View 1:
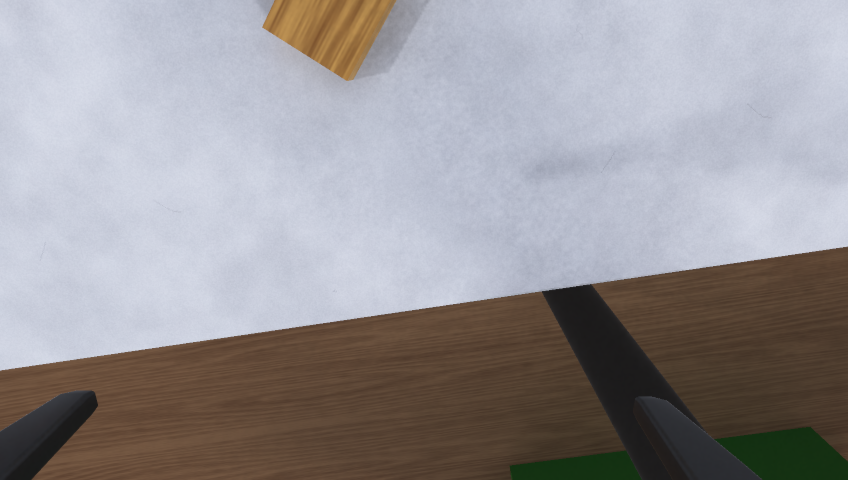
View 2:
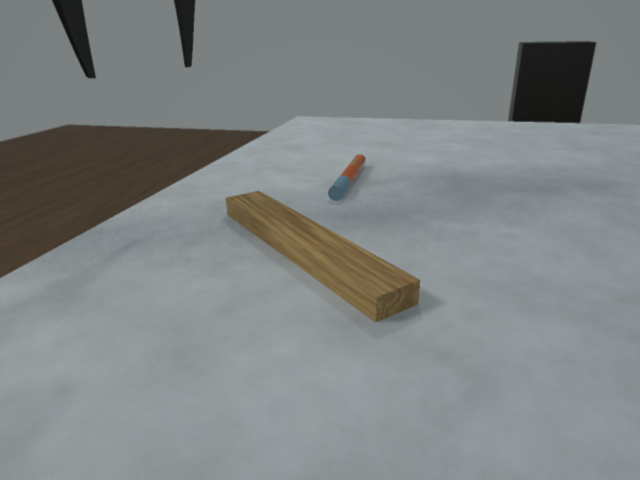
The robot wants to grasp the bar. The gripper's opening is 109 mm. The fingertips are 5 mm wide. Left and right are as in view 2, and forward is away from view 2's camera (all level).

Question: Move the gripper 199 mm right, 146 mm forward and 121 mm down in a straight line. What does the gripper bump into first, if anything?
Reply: Nothing
